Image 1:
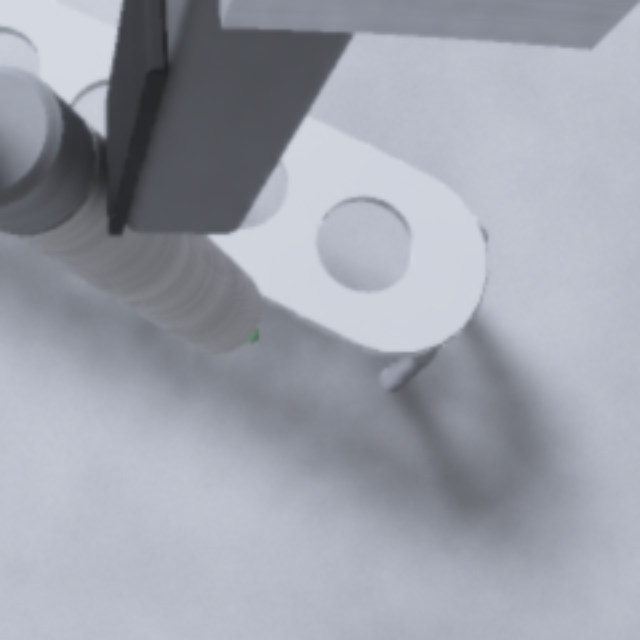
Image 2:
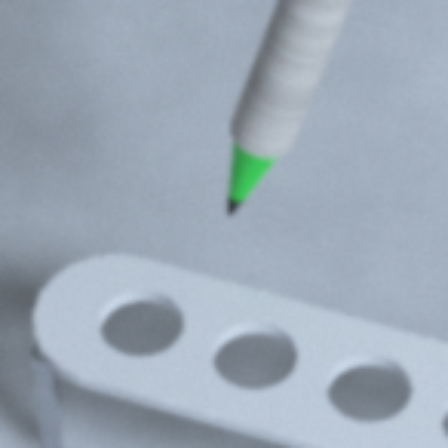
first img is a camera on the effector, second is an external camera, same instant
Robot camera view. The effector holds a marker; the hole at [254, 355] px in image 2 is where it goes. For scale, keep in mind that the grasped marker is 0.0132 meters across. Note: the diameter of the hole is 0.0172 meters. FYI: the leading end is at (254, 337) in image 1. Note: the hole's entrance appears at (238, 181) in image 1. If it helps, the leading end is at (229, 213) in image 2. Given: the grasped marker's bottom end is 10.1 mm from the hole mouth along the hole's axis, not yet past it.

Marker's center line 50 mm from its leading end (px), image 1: (164, 267)
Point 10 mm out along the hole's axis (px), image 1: (241, 163)
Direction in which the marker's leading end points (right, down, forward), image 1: [0.39, 0.12, 0.91]
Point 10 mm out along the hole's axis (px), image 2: (254, 324)
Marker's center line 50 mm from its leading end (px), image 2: (297, 43)
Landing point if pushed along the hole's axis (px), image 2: (230, 245)
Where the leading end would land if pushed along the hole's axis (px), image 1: (250, 349)

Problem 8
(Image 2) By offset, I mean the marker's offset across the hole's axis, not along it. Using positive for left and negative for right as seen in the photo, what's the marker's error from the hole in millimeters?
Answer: +4.6 mm

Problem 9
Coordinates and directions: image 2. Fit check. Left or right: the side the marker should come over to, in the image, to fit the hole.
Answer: Right

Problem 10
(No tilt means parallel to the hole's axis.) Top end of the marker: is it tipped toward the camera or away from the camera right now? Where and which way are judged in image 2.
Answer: away

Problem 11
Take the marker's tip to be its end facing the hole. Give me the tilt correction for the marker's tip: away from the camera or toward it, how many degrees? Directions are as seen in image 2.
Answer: Away from the camera, 2°

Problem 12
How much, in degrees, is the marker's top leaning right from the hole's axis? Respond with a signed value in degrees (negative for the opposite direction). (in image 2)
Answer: 16

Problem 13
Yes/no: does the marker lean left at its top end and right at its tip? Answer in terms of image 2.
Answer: no

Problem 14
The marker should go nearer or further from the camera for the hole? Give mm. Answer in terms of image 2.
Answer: Nearer, 29.2 mm.

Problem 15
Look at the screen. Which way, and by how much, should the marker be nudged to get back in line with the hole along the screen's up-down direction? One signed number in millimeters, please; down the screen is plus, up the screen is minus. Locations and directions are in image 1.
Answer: -29.5 mm

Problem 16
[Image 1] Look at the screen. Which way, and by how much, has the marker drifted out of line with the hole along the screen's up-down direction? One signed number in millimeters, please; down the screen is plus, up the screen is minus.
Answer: +29.5 mm
